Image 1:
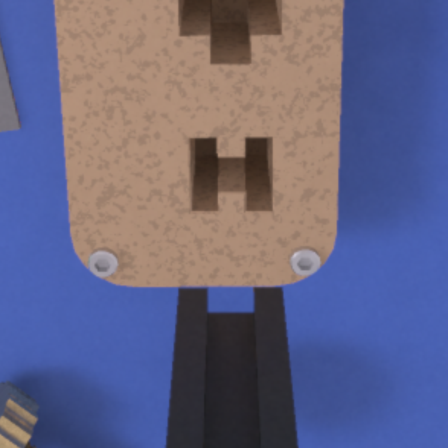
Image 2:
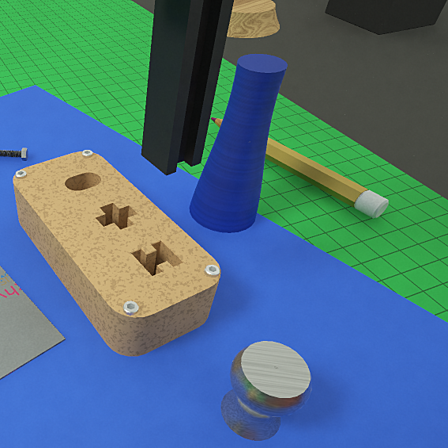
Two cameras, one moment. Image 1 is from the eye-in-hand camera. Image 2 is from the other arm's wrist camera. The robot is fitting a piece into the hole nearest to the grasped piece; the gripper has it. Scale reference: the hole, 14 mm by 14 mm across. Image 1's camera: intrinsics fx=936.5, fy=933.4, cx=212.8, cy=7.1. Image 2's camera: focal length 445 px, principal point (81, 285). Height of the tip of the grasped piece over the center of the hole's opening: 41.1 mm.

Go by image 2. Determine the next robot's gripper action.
It's lined up and straight, so guide it straight in.
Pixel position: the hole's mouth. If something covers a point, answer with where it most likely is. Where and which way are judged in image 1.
(231, 175)
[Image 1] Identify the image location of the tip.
(231, 327)
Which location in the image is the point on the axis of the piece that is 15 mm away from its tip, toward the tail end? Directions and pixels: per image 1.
(231, 410)
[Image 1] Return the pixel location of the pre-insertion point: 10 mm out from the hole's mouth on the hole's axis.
(232, 205)
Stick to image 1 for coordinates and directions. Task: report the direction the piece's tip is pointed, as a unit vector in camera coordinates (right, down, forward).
[0.01, -0.30, 0.95]
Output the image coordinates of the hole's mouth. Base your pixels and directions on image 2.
(157, 257)
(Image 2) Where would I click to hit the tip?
(170, 161)
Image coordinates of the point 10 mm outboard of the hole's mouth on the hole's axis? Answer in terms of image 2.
(160, 237)
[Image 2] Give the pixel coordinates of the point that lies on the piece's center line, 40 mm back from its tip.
(191, 16)
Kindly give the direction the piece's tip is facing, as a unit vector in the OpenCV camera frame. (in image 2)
[0.02, 0.68, 0.73]
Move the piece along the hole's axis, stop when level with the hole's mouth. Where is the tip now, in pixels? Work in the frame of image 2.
(156, 257)
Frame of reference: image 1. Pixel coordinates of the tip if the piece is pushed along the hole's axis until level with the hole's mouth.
(229, 175)
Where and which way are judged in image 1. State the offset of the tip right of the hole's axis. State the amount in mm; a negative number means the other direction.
-0.4
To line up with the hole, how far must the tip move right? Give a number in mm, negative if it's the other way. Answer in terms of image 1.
0.4
